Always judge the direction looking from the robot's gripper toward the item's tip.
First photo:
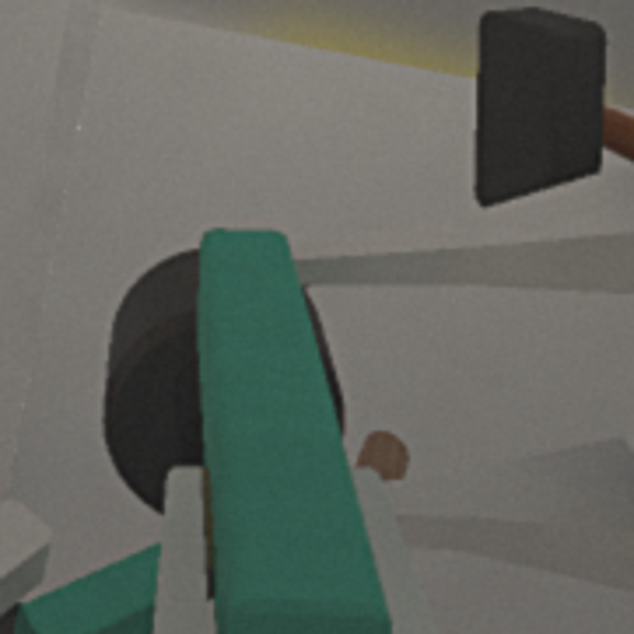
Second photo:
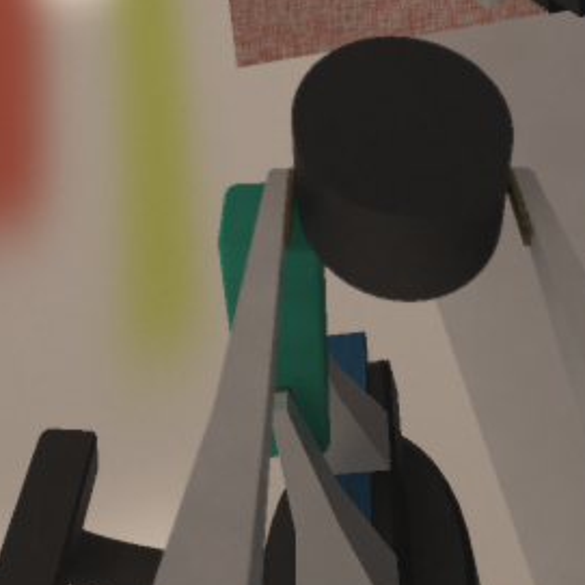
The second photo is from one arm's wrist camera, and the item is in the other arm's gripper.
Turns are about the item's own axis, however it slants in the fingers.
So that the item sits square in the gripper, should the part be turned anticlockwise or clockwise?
Anticlockwise
